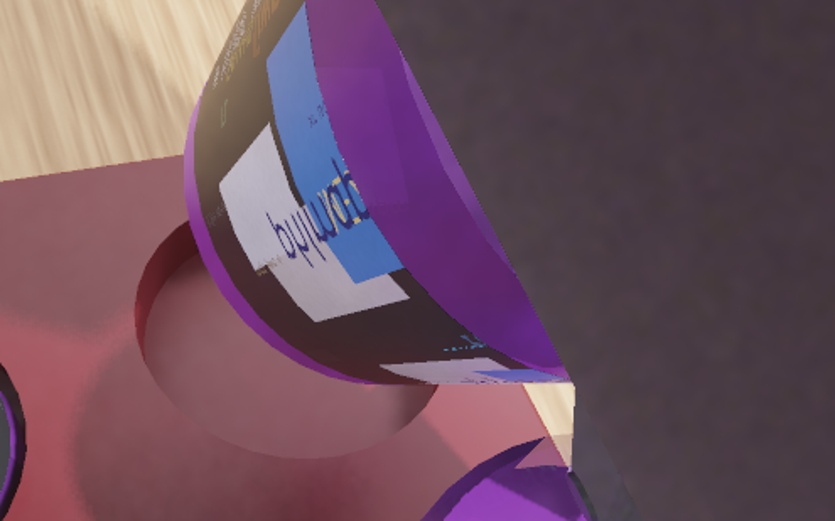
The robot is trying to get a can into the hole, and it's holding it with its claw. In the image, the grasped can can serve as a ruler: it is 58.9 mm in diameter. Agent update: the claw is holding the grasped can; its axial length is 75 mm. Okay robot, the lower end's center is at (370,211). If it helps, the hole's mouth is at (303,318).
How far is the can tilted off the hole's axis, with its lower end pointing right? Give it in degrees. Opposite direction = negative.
-17
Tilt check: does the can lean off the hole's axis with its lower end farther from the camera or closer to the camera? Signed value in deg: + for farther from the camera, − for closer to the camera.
23
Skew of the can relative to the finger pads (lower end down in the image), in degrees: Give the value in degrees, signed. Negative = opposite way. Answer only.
-26
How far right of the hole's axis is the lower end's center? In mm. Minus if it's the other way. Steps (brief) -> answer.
Lower end at (370,211), hole at (303,318)
Gap along the axis ≈ 38.7 mm
Pushed straight in, it lands at (346,326)
Its miss has a component of 43.8 px right
Scale that way ≈ 4.8 px/mm
Offset = 43.8 / 4.8 = 9.1 mm
Answer: 9.1
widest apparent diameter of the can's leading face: 351 px
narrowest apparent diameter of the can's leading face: 292 px
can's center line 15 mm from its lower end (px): (408,190)
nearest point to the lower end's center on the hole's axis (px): (315,197)
